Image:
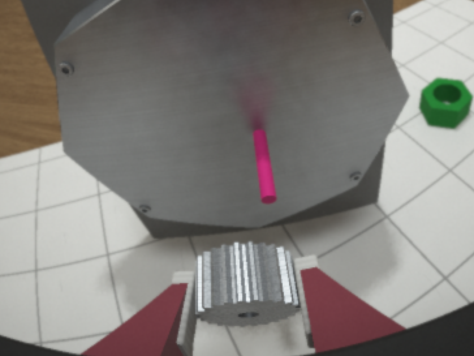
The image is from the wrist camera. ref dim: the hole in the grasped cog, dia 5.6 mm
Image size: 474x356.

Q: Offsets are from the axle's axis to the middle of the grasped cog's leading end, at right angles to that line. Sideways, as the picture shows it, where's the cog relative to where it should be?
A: Too far left

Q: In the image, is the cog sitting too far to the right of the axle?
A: No

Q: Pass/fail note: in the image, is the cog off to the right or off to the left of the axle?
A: Off to the left
